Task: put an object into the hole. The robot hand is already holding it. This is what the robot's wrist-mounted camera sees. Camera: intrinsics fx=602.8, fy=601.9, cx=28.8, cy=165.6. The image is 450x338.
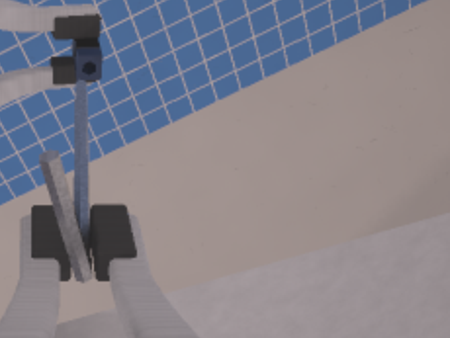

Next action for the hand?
Swing the object's rear end 4° right, pivoting on its tip. Twist it 15° clockwise, as seen from its rear end. Shift the object 3.2 mm right. Then slide it straight in.
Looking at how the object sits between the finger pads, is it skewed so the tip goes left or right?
right
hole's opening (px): (89, 68)
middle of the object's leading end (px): (81, 84)
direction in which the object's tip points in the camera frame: [0.07, -0.57, 0.82]
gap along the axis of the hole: 9.4 mm
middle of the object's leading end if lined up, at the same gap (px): (92, 82)
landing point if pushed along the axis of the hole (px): (78, 70)
